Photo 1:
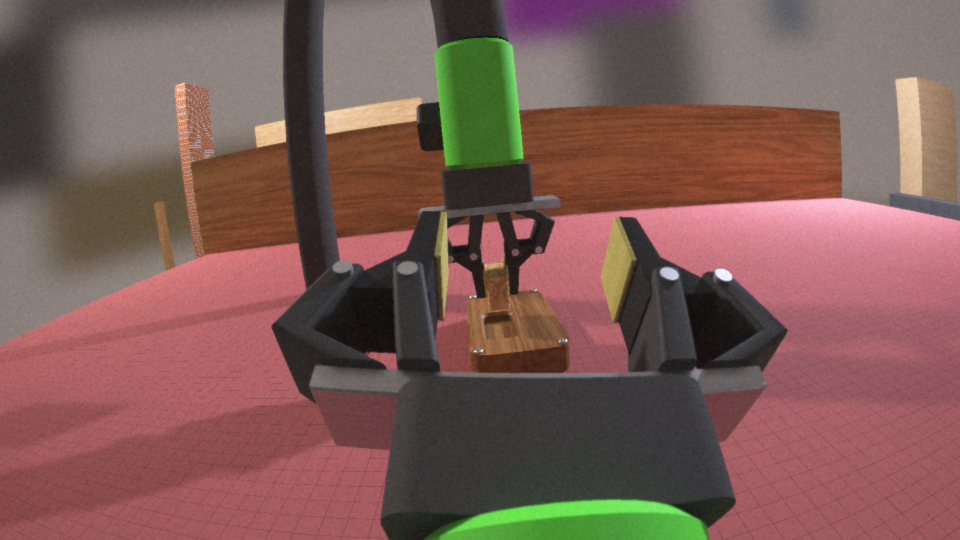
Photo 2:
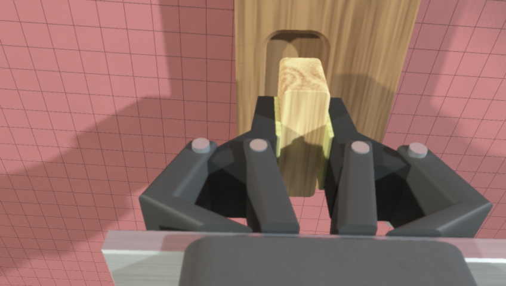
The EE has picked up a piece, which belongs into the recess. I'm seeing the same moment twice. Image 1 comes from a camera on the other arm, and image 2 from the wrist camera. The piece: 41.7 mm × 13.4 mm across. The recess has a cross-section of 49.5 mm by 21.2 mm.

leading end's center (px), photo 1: (497, 300)
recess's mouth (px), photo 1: (499, 324)
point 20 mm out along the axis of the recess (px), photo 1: (497, 296)
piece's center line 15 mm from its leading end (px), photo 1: (495, 279)
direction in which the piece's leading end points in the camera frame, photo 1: [0.10, 0.97, 0.22]
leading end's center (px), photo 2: (295, 112)
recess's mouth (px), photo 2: (291, 96)
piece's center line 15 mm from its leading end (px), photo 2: (298, 137)
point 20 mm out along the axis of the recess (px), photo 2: (295, 125)
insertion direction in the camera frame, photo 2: [0.02, -0.61, 0.79]
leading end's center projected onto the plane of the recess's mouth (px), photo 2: (292, 89)
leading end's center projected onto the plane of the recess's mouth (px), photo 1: (499, 322)

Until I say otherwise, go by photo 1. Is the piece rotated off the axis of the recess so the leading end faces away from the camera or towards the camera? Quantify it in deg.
0°

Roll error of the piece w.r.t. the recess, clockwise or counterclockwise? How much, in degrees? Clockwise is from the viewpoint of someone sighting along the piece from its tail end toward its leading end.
0°

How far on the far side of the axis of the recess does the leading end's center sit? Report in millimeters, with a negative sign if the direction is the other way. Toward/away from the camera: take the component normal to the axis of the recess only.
3.0

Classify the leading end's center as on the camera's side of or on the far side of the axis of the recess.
far side
